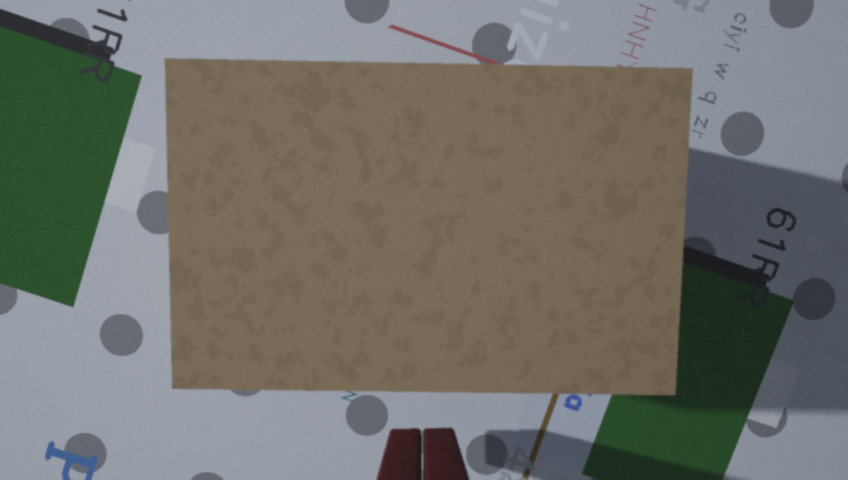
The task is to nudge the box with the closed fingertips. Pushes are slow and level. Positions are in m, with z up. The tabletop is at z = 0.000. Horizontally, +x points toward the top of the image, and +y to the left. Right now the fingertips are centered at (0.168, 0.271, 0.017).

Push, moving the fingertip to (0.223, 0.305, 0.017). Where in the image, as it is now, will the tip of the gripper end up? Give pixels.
(294, 254)

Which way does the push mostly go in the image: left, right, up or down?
up

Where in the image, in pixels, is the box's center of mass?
(424, 221)

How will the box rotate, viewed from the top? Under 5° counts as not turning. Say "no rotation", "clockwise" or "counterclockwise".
clockwise

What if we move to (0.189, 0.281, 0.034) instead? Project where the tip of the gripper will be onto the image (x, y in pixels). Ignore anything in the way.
(378, 397)

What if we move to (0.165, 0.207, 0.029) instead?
(666, 478)

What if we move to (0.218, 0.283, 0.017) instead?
(377, 271)
